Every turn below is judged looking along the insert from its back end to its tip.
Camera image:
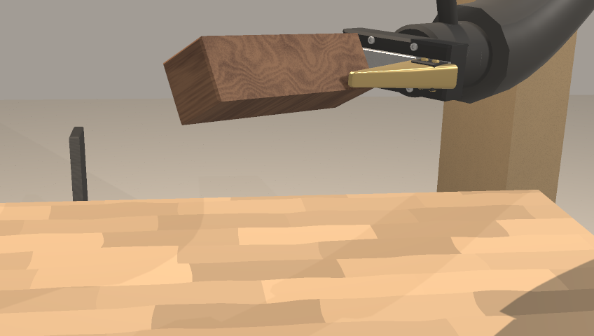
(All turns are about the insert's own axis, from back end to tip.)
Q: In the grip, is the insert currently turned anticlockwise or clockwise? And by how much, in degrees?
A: 31° clockwise

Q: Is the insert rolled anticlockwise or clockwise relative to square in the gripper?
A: clockwise

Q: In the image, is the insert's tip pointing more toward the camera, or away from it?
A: toward
